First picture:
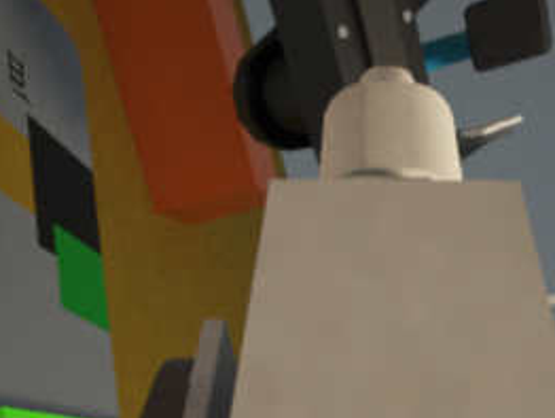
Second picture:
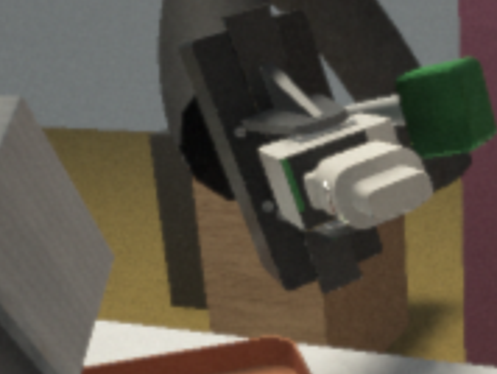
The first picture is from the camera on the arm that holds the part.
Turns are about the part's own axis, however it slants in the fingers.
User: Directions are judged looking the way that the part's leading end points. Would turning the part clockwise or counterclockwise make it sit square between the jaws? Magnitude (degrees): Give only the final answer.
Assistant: 0°
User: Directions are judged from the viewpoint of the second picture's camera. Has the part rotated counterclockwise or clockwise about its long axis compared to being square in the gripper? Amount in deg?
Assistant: 0°
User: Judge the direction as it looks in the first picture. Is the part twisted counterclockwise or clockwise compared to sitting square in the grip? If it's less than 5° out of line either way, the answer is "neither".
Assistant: neither
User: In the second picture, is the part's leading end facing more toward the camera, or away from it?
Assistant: toward
